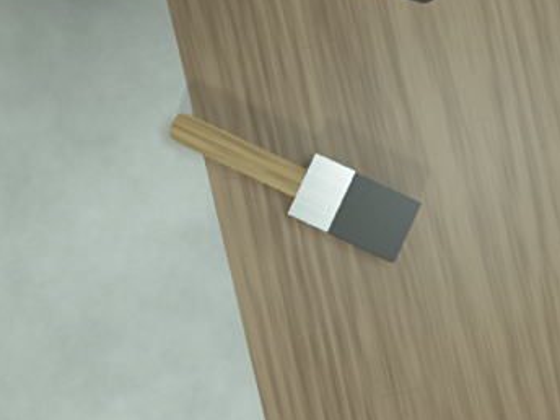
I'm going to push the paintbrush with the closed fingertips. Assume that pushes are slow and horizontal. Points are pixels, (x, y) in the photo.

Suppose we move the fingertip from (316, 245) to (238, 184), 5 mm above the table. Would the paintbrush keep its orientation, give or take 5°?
Yes
